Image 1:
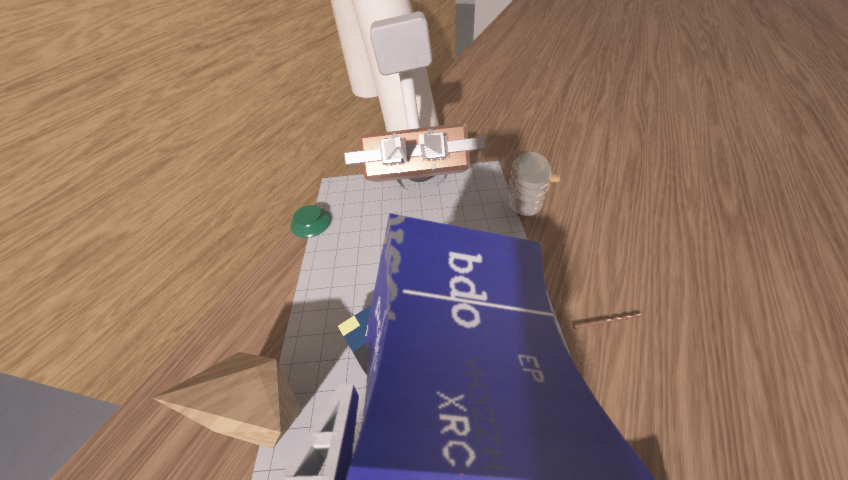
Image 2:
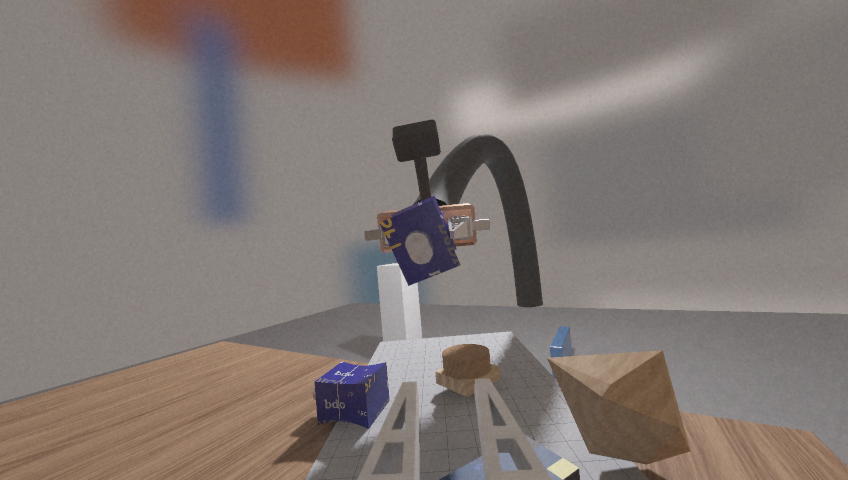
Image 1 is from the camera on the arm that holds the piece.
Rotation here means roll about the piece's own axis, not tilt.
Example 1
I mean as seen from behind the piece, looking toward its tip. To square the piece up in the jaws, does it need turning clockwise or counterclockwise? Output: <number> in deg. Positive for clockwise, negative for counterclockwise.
-18
